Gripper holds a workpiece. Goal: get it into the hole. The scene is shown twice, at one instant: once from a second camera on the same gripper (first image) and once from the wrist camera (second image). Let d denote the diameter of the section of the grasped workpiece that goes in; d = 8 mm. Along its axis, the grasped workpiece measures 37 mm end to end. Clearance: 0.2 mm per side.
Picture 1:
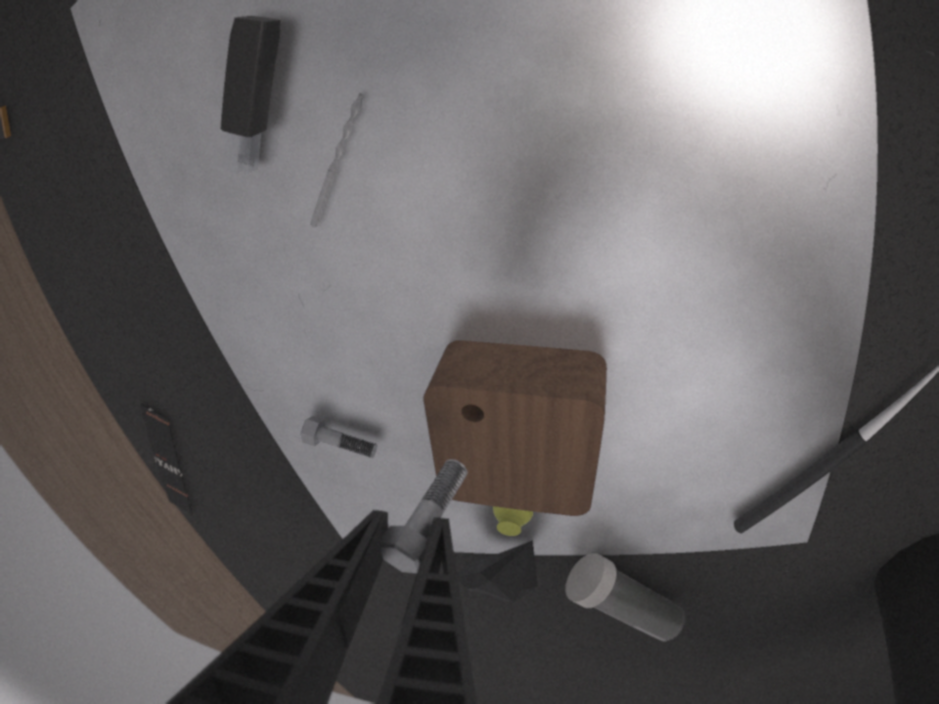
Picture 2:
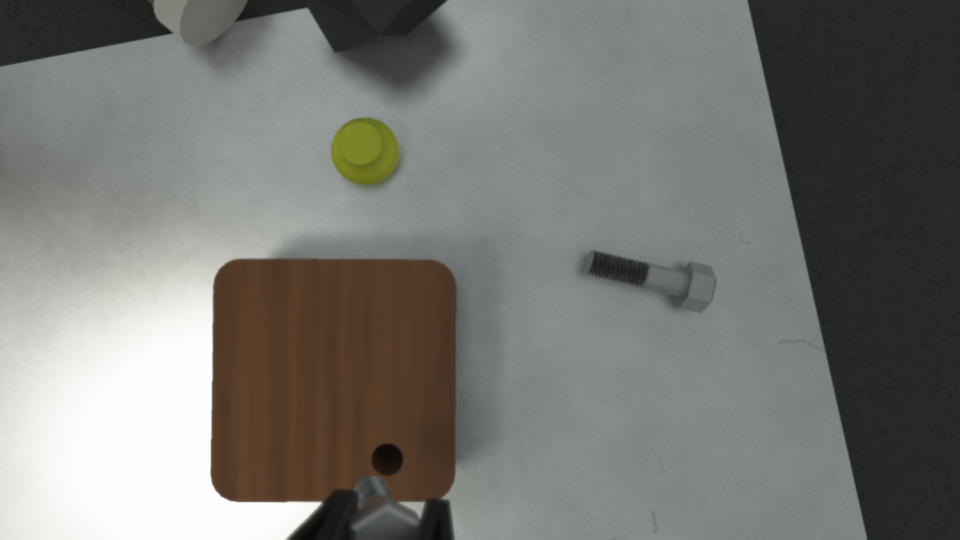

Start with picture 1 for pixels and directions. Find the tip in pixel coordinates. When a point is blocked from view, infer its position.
(456, 467)

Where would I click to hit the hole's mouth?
(472, 413)

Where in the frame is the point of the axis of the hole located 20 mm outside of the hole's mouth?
(458, 454)

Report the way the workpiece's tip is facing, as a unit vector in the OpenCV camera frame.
[0.41, -0.57, 0.71]

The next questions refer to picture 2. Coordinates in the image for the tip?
(370, 492)

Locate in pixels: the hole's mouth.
(387, 459)

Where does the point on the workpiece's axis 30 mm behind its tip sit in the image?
(383, 534)

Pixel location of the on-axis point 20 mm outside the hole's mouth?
(379, 478)

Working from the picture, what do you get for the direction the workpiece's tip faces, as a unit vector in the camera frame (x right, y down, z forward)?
[-0.22, 0.03, 0.97]

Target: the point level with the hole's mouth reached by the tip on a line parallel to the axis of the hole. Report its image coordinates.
(382, 465)

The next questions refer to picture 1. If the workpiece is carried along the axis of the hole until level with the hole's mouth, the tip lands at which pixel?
(475, 410)

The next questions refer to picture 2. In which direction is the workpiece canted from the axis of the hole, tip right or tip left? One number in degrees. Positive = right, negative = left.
-11

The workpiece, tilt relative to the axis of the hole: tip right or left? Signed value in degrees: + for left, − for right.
11

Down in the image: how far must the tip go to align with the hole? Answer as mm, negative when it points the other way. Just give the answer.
-1

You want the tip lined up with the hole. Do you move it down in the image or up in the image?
Up

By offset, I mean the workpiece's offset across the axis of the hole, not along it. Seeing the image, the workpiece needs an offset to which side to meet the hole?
The right

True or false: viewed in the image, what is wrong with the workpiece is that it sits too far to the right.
False

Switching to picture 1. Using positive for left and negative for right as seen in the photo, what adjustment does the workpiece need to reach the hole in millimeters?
+1 mm

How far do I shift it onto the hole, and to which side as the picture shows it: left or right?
1 mm to the left
